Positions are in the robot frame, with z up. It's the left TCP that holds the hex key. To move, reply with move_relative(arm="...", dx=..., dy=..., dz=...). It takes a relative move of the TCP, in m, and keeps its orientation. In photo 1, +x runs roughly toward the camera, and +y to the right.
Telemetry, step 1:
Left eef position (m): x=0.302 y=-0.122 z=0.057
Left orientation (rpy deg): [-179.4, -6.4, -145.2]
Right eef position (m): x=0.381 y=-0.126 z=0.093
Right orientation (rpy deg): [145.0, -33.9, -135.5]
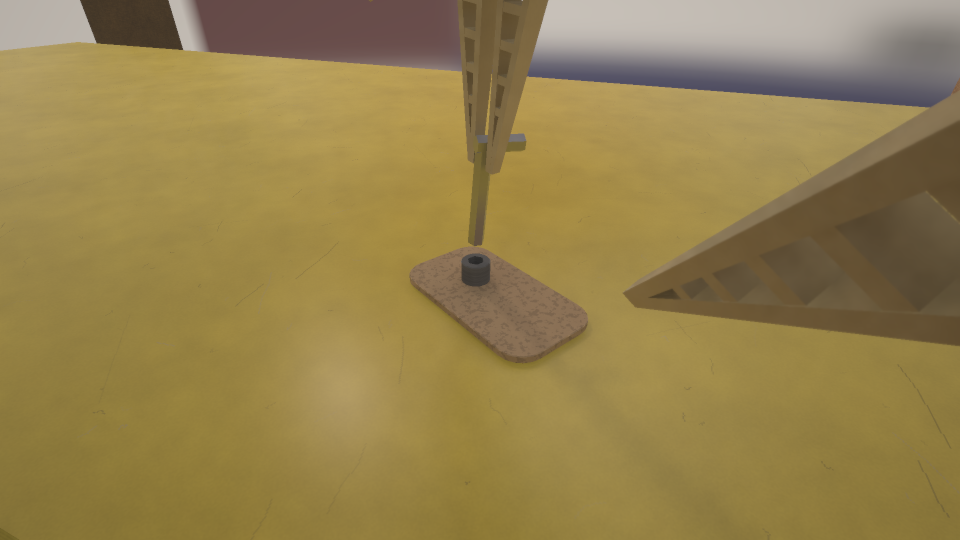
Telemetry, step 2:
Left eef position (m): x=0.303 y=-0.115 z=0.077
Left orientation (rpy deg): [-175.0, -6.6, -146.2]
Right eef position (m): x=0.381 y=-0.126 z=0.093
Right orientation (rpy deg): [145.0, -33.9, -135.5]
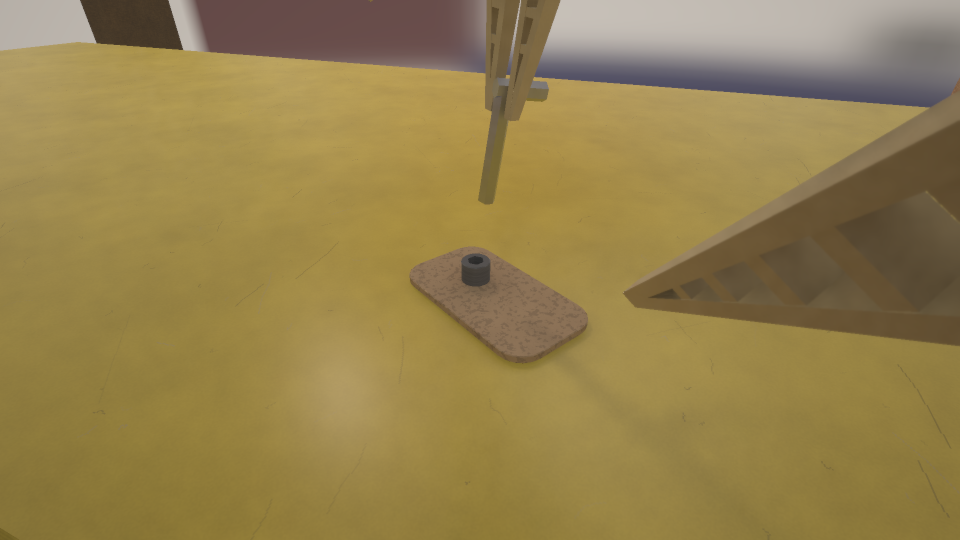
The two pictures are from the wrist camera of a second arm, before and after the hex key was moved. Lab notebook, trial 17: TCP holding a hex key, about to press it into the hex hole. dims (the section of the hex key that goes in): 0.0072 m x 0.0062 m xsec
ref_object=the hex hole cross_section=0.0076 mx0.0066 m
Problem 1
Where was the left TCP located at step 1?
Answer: x=0.302 y=-0.122 z=0.057
